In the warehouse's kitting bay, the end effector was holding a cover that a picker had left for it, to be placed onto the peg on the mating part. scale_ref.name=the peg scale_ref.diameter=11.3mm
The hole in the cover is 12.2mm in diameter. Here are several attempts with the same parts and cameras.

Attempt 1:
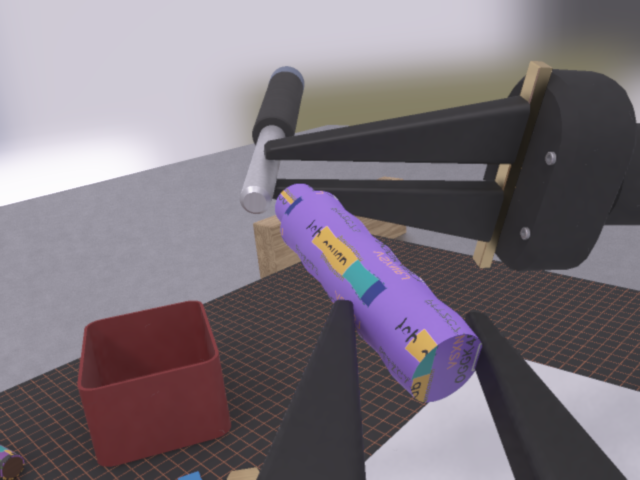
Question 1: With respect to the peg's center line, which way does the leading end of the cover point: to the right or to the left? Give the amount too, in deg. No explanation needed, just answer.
28.1° left
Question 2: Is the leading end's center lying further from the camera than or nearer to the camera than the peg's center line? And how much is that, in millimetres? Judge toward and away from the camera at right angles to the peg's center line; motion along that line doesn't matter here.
5 mm nearer
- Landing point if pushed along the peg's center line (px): (296, 199)
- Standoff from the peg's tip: 4 mm

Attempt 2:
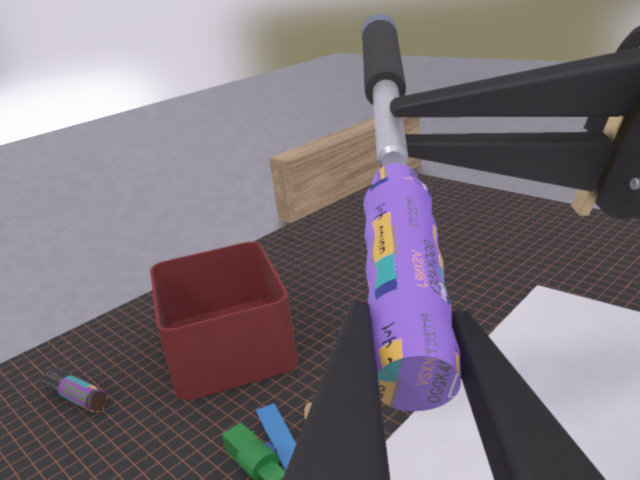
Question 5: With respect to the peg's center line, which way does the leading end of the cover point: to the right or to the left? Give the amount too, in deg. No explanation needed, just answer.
0.0°
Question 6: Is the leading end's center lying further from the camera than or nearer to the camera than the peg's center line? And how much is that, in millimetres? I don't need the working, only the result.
0 mm
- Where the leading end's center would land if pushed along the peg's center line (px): (392, 160)
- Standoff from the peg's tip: 14 mm

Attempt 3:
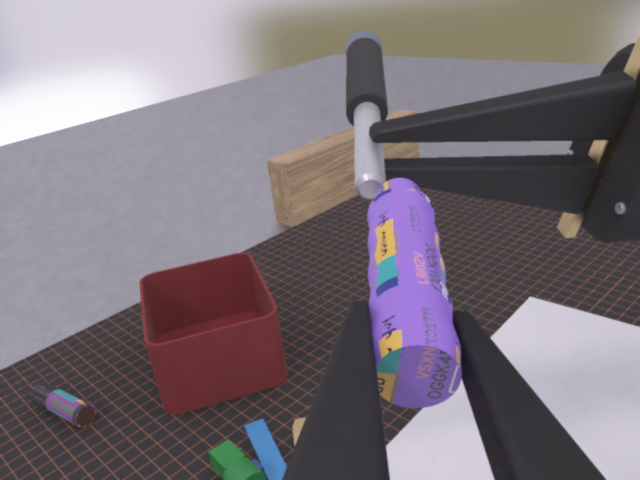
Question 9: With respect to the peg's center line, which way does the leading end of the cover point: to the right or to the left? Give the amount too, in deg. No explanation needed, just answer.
0.5° right
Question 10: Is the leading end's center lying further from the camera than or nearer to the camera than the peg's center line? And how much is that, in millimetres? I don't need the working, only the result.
2 mm further
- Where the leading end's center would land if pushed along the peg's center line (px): (398, 190)
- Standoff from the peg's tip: 4 mm
